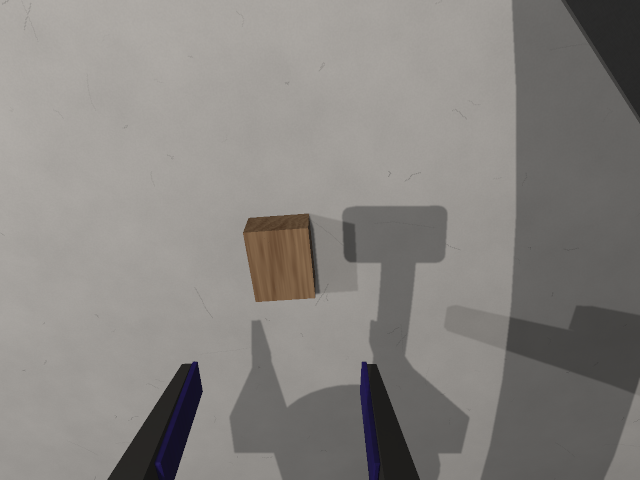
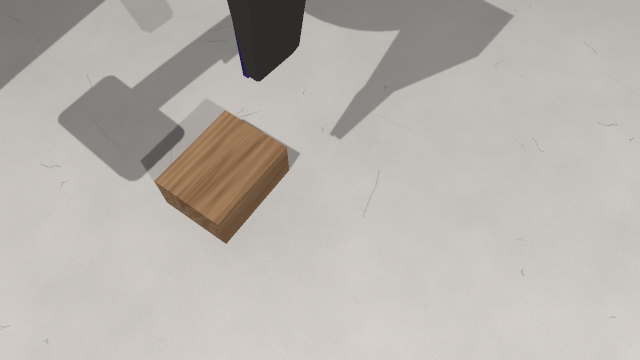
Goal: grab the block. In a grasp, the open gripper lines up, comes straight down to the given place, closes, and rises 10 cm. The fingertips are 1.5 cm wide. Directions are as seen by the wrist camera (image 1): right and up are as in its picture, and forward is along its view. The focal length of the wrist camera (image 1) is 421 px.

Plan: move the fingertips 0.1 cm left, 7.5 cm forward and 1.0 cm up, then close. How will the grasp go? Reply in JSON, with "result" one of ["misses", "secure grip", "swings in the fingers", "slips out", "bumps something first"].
{"result": "misses"}

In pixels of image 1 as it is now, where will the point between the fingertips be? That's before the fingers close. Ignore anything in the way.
[291, 312]
